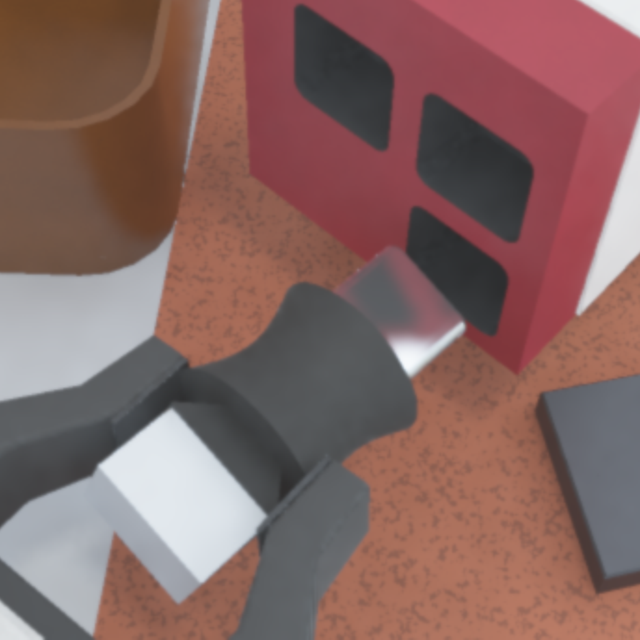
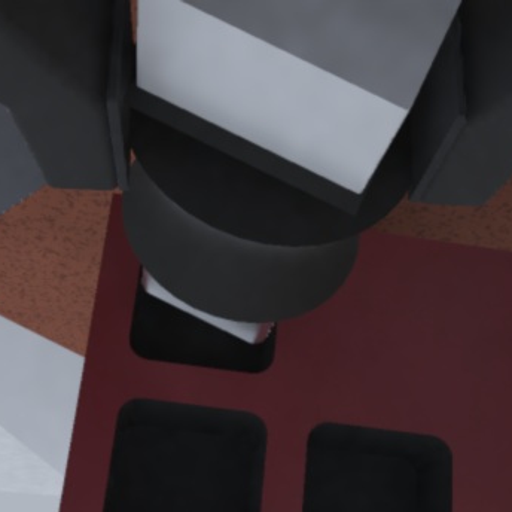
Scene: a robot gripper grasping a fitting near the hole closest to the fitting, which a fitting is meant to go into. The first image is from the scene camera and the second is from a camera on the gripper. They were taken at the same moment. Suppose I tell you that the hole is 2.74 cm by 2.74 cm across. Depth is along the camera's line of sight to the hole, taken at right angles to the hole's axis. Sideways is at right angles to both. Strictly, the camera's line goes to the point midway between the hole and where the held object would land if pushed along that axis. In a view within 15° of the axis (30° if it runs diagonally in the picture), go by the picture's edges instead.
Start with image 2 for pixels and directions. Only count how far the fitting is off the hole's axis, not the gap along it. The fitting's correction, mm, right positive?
-2.0 mm
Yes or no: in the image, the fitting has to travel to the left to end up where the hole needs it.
Yes
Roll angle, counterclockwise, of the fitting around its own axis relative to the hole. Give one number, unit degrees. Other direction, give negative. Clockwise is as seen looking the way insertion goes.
-19.2
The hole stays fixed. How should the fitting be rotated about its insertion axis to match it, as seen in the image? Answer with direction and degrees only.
counterclockwise 19.2 degrees
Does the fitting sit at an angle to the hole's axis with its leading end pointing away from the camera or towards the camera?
Away
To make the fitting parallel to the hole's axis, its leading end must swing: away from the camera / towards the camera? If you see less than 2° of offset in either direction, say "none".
Towards
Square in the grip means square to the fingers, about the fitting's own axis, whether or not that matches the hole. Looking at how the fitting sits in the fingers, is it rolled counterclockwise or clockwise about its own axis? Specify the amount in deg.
Clockwise, 24.4°
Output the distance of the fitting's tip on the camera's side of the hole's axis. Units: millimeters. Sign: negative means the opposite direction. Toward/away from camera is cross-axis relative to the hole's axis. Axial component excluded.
-3.0
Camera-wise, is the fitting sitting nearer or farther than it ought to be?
farther
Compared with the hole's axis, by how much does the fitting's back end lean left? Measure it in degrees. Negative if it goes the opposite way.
-0.9
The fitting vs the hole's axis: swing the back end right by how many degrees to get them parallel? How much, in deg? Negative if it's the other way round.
-0.9
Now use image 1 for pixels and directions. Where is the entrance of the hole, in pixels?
[454, 272]
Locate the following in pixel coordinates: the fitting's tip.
[412, 303]
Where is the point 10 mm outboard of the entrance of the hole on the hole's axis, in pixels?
[424, 299]
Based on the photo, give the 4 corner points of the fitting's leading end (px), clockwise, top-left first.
[395, 242], [468, 323], [429, 359], [360, 284]
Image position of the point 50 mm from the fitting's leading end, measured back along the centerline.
[241, 450]
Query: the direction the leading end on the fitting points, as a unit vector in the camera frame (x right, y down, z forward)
[0.63, -0.52, 0.58]
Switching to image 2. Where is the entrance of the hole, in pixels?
[208, 299]
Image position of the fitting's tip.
[227, 263]
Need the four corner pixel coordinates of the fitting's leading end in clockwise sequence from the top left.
[198, 185], [310, 239], [258, 345], [141, 288]
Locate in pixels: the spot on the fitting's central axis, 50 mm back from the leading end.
[274, 109]
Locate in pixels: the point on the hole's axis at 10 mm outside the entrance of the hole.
[212, 277]
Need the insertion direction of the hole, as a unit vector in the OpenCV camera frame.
[-0.11, 0.32, 0.94]
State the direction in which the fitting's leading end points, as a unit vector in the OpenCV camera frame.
[-0.12, 0.27, 0.96]
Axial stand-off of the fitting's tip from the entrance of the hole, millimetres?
10.8 mm
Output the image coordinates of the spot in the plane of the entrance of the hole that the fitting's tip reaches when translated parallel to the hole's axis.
[221, 287]
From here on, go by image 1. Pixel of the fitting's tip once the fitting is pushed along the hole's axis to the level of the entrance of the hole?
[444, 273]
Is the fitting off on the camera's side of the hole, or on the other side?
the other side
